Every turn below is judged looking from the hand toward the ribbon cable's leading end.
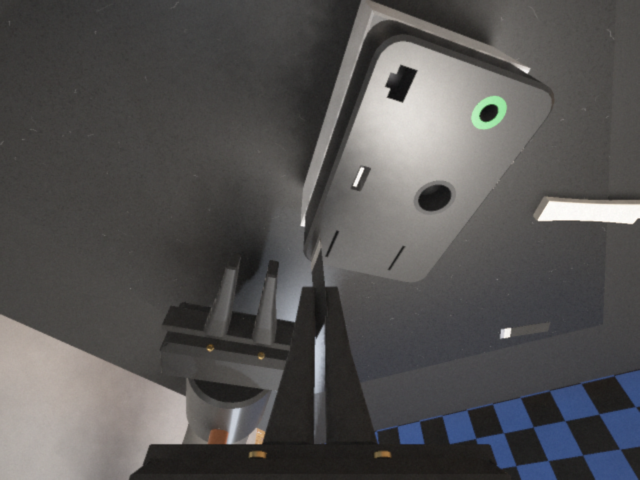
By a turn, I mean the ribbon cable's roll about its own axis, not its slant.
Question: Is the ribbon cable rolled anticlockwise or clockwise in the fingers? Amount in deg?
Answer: 15.6° clockwise
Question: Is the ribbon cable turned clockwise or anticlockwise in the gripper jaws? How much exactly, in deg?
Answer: 15.6° clockwise
